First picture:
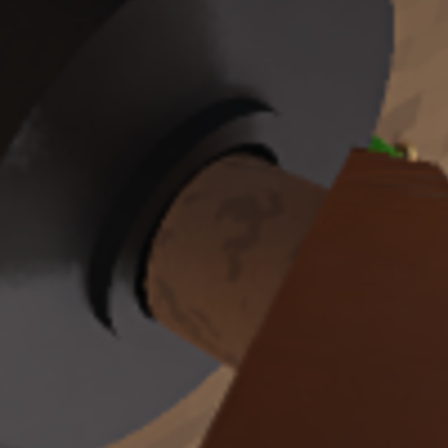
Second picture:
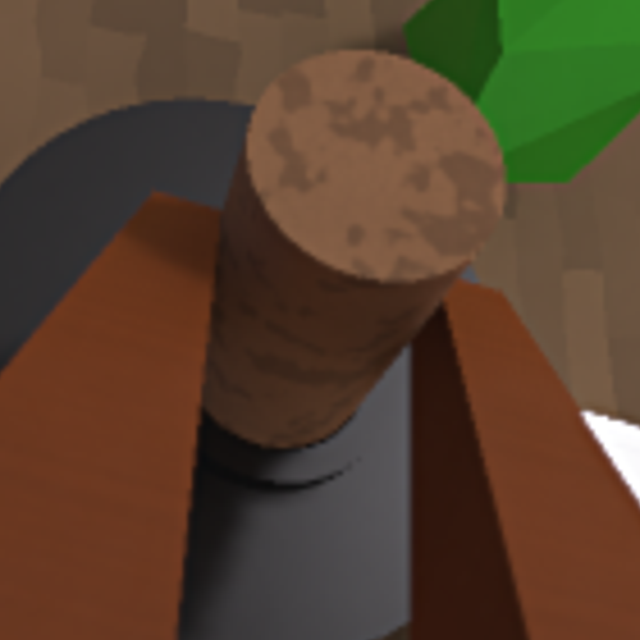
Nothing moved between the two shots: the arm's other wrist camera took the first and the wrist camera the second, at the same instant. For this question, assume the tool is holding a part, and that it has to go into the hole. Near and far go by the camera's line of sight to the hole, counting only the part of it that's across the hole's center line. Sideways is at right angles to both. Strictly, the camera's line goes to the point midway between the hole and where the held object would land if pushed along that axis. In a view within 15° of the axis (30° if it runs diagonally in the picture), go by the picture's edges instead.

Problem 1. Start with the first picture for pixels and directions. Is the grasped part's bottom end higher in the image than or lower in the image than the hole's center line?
Lower
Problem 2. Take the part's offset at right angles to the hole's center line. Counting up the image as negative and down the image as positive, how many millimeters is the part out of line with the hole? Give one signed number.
+1 mm
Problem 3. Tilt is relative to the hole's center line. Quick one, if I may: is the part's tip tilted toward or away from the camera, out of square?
Away
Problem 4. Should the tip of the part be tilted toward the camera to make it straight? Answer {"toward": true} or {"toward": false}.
{"toward": true}
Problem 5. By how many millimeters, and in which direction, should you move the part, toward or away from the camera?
1 mm away from the camera
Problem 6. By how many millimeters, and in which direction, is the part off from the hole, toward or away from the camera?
1 mm toward the camera
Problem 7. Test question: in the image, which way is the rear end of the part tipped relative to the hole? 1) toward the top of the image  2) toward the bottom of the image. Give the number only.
1
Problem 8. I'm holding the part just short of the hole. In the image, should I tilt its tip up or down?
Up
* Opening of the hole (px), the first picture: (209, 233)
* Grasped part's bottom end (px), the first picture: (212, 243)
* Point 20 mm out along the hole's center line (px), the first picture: (349, 334)
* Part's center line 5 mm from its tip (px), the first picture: (247, 262)
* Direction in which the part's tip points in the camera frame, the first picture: [-0.82, -0.43, 0.39]
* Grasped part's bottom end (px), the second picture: (275, 359)
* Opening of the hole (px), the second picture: (273, 353)
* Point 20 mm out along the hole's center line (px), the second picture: (345, 278)
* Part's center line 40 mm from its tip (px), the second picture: (372, 173)
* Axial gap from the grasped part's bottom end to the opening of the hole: 2 mm
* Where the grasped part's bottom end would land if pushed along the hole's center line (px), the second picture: (270, 365)
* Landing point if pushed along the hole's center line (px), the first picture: (200, 235)
